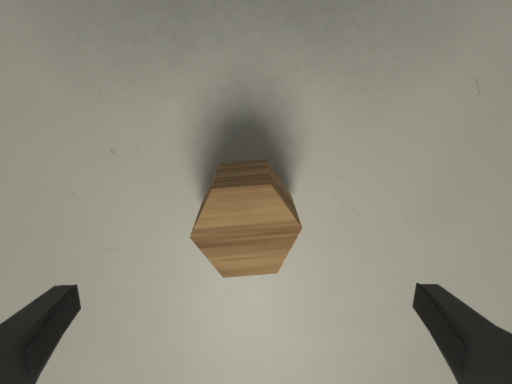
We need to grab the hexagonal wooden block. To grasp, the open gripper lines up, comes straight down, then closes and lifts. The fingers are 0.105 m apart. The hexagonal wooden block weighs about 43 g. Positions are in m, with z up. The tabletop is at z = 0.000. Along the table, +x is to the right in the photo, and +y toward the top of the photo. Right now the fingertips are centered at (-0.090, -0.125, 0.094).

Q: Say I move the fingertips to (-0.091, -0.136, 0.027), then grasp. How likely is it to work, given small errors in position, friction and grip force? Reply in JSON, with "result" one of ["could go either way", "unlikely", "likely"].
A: {"result": "could go either way"}

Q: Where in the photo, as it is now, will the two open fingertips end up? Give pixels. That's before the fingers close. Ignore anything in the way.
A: (138, 235) and (352, 235)

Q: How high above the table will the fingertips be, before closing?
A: 0.027 m
